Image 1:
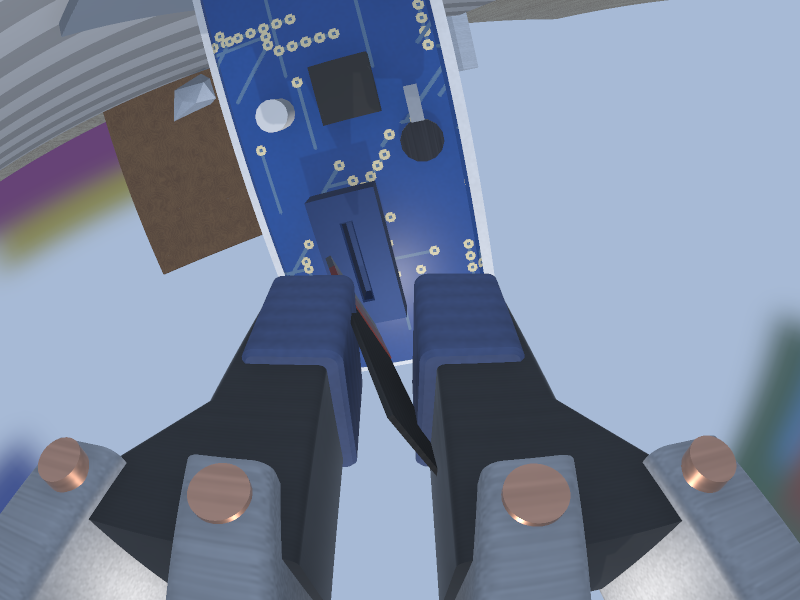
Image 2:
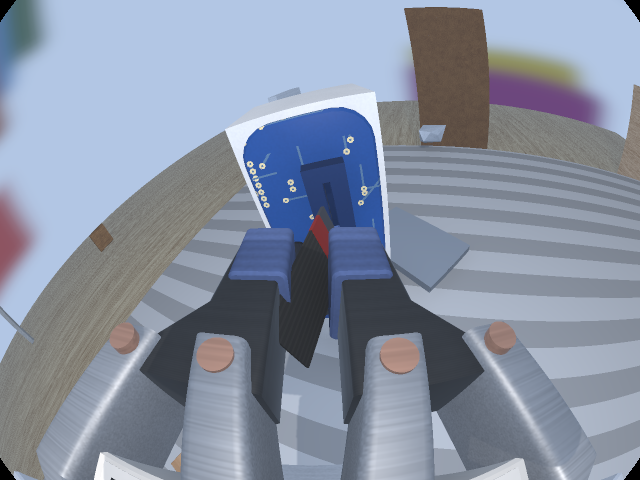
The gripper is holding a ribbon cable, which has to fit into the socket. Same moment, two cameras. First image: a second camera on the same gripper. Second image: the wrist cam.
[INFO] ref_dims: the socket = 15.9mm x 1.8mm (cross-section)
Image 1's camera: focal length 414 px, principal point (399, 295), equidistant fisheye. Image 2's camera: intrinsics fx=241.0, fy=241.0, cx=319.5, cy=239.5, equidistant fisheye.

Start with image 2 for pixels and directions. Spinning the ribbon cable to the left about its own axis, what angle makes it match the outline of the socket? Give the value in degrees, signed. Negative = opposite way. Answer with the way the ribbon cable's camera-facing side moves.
-14
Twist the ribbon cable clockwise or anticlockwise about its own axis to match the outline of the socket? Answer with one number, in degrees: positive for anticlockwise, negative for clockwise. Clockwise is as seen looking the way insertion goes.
-14
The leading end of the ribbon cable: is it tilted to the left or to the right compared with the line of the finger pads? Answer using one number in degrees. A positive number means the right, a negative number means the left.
16
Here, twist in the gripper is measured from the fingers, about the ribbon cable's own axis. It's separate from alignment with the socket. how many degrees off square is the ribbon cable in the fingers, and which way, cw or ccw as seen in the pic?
26° ccw
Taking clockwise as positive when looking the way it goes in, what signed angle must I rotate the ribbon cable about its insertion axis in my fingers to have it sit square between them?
26°
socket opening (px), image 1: (357, 263)
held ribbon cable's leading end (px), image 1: (351, 293)
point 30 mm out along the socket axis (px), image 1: (333, 363)
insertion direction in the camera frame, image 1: [0.01, -0.47, 0.88]
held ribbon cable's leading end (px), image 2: (334, 229)
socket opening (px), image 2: (331, 206)
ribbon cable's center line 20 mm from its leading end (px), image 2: (312, 286)
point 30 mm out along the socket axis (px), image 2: (341, 282)
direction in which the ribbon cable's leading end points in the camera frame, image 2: [0.27, -0.63, 0.73]
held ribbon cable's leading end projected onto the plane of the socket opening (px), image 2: (330, 206)
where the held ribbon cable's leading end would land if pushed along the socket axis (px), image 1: (359, 263)
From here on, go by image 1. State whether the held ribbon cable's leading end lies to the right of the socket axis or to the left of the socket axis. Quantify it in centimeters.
0.0 cm
